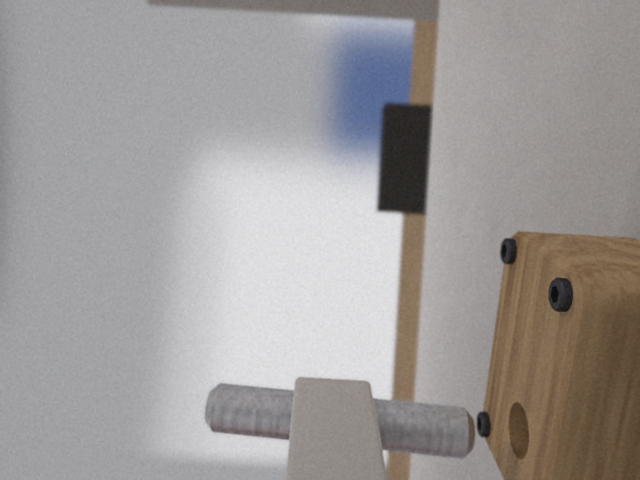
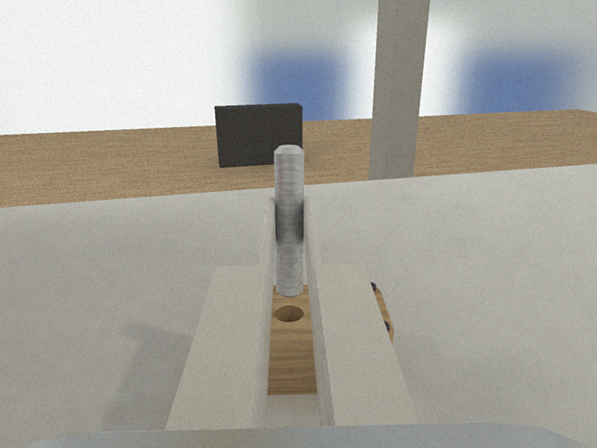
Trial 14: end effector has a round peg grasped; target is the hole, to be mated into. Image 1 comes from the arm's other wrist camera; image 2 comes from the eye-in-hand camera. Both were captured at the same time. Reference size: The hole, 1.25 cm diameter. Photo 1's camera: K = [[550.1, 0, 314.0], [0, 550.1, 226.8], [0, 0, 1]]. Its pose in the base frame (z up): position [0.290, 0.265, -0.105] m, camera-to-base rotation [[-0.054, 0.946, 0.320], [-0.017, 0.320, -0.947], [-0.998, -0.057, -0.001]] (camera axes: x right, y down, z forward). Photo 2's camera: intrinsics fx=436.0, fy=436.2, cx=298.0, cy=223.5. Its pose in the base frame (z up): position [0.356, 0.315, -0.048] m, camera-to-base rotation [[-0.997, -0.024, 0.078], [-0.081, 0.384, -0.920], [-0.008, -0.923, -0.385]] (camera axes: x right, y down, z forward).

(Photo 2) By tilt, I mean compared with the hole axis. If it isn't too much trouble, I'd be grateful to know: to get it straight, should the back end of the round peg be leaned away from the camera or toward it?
Toward

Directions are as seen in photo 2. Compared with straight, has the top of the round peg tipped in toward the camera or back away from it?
It has tipped 3.6 degrees back away from the camera.

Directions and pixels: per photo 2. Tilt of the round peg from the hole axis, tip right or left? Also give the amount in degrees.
0.8° left

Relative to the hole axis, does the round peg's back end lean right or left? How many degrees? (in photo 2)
0.8° right

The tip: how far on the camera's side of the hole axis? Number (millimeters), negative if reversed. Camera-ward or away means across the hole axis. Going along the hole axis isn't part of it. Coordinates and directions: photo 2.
3.0

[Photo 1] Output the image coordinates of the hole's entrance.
[518, 430]

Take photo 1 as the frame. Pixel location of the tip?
[471, 433]

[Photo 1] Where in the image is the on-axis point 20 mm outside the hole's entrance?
[432, 425]

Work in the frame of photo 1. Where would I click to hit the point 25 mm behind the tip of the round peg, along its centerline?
[360, 422]

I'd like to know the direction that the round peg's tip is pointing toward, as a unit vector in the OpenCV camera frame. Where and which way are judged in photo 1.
[0.99, 0.08, -0.06]

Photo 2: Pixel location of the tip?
[289, 293]

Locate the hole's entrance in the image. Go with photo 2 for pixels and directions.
[289, 313]

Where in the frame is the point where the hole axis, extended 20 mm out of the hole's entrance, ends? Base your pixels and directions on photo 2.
[288, 272]

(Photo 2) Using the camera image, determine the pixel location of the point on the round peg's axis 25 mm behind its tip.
[289, 236]

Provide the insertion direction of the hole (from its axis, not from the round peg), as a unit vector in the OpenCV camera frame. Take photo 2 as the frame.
[0.01, 0.92, 0.39]

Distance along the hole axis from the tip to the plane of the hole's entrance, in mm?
11.7 mm

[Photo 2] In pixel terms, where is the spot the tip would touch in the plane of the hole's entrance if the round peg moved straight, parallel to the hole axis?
[290, 317]

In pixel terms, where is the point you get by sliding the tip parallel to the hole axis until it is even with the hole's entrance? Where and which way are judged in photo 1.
[523, 436]
